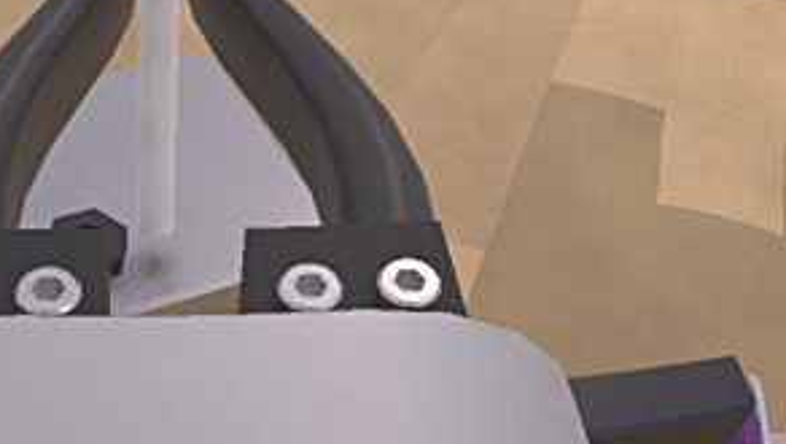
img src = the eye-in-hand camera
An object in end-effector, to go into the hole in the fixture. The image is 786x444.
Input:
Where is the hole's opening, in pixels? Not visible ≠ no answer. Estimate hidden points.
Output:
[86, 238]
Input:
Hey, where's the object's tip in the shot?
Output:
[156, 225]
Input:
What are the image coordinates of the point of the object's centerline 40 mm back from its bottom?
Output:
[158, 41]
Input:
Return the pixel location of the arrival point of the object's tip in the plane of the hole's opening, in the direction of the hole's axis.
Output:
[156, 230]
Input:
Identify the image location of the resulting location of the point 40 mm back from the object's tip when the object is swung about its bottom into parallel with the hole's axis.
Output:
[157, 44]
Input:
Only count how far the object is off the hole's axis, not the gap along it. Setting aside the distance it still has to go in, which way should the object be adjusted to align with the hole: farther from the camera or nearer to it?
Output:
Nearer
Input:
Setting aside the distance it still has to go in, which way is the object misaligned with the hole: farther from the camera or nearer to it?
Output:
Farther
